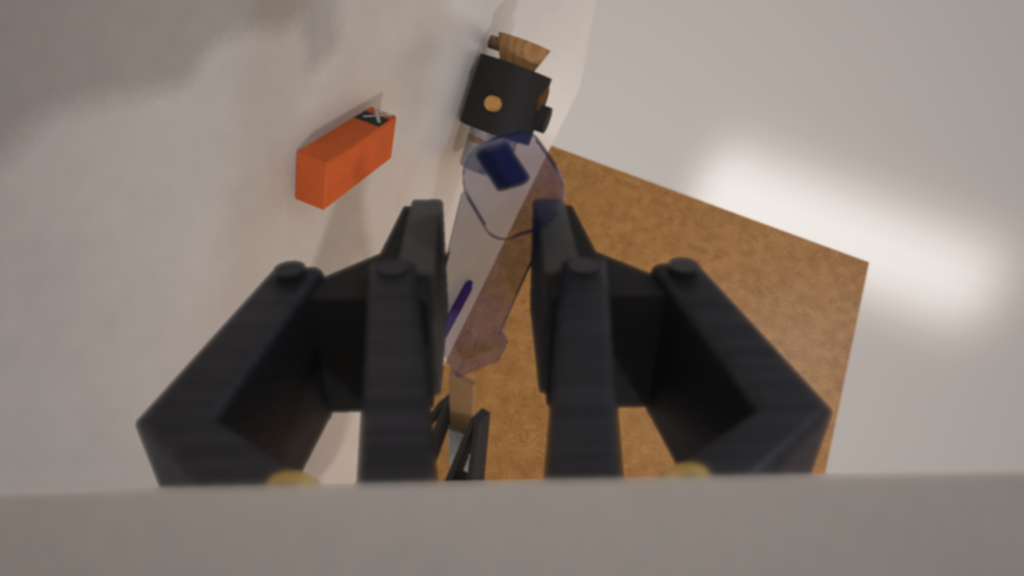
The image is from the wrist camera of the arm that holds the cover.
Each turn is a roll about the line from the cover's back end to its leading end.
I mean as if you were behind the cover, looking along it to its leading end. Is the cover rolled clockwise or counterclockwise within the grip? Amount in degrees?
27° counterclockwise
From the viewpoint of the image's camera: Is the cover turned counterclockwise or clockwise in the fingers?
counterclockwise
